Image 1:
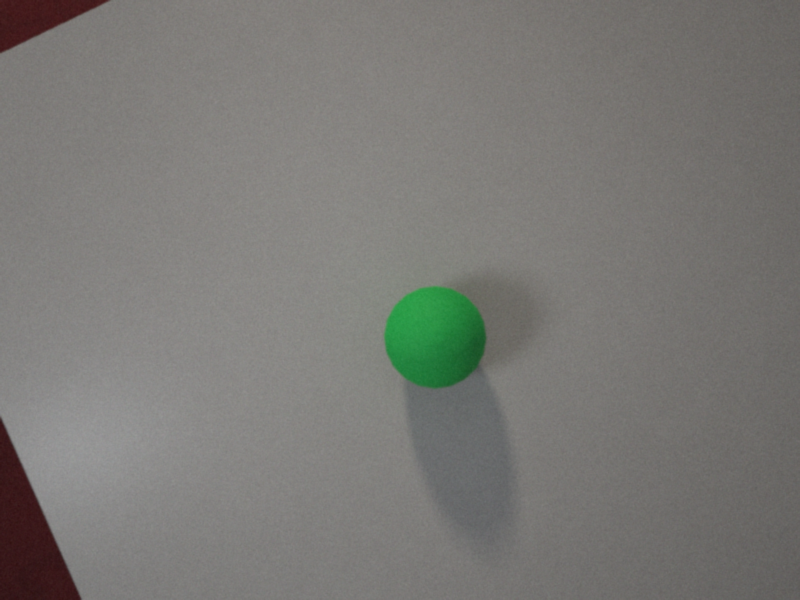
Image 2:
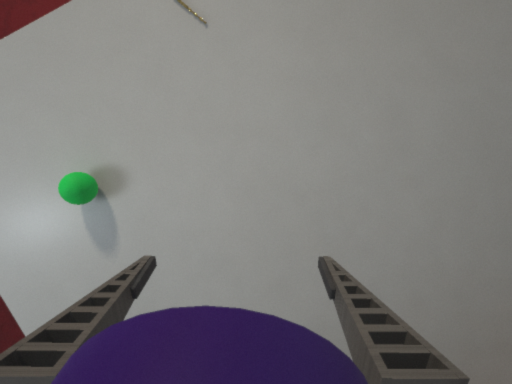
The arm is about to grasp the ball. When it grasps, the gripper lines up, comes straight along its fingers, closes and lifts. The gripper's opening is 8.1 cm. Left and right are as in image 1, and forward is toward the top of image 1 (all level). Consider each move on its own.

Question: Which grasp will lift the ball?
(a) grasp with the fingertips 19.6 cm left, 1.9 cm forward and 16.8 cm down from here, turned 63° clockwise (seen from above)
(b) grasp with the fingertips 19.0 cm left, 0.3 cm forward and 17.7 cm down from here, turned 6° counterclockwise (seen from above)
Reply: (a)

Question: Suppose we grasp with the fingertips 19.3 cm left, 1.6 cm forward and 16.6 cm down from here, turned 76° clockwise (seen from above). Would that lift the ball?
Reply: Yes.

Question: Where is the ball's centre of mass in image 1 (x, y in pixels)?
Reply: [435, 336]

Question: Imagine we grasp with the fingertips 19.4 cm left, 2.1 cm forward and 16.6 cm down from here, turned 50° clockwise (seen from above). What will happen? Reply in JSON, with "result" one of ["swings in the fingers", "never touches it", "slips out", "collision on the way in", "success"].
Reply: {"result": "success"}

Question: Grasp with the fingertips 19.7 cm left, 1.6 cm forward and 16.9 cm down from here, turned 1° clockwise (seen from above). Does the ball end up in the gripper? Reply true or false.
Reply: true

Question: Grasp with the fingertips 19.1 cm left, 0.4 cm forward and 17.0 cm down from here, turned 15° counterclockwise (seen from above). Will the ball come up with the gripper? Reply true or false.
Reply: false
